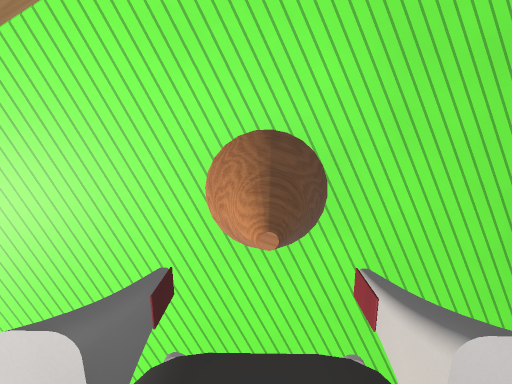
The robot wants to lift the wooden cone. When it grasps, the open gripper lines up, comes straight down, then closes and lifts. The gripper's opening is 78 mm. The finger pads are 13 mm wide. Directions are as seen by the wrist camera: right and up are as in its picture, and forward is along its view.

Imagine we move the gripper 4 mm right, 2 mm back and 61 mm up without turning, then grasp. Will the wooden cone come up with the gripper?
No

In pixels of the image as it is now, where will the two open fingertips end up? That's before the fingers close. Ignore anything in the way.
(181, 140) and (366, 138)

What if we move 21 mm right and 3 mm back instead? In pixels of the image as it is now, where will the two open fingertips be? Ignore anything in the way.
(220, 282) and (407, 284)

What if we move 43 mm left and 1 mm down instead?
(74, 283) and (254, 284)

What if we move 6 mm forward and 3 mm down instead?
(177, 281) and (349, 283)

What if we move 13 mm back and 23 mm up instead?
(163, 231) and (366, 231)

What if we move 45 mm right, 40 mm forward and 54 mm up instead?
(271, 166) and (407, 165)

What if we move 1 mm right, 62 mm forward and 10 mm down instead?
(203, 265) and (321, 265)
